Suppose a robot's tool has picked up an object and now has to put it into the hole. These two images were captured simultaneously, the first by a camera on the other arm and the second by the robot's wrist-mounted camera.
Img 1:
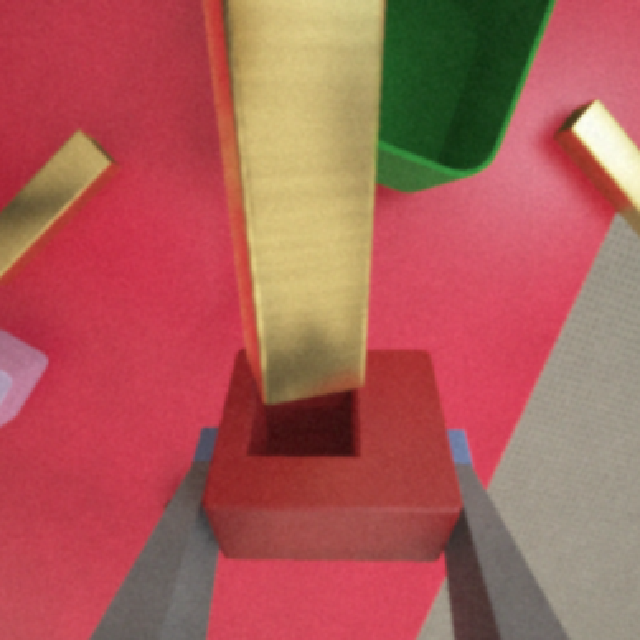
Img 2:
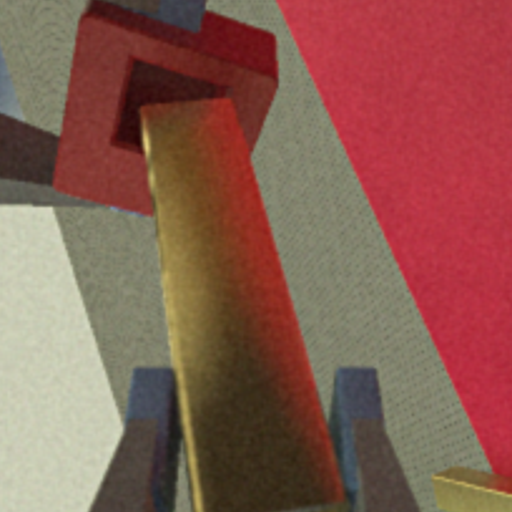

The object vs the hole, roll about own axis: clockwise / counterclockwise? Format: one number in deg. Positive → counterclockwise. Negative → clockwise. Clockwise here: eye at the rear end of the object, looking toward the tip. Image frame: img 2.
19

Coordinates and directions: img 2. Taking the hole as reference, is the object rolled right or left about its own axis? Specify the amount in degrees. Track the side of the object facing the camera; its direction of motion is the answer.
19 degrees left

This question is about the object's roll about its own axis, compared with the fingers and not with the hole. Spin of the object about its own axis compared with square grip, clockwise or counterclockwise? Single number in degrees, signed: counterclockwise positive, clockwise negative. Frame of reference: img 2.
0

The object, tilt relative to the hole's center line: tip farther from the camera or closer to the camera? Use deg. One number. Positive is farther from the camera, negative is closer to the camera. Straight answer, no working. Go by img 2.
-1

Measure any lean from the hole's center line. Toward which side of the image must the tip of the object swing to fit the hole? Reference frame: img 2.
Right

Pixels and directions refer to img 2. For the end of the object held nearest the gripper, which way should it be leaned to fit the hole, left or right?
left

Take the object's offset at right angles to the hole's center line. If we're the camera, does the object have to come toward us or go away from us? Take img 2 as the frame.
toward us

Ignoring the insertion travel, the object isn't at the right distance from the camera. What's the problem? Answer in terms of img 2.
It's too far from the camera.
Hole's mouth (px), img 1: [303, 411]
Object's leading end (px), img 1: [302, 368]
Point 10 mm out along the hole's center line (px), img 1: [301, 377]
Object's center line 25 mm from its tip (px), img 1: [297, 245]
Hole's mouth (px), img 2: [169, 117]
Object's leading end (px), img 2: [190, 142]
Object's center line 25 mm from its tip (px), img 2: [205, 216]
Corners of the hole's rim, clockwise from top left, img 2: [133, 60], [227, 90], [201, 167], [114, 142]
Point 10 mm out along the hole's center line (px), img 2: [165, 141]
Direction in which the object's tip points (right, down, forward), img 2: [-0.19, -0.75, 0.64]
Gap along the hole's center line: 7.5 mm
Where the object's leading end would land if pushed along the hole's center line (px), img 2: [192, 123]
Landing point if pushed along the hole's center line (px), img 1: [304, 393]

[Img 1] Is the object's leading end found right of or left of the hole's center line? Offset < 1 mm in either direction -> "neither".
neither

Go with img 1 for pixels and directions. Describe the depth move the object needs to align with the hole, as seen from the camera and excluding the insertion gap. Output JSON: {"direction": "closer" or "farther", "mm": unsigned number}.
{"direction": "closer", "mm": 5.2}
